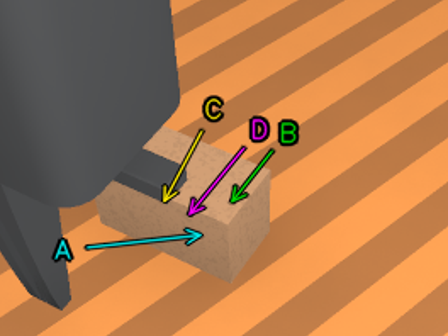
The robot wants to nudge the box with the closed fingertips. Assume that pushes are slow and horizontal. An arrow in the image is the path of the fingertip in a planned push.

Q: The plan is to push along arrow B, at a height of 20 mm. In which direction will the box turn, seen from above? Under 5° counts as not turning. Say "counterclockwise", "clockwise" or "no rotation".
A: clockwise
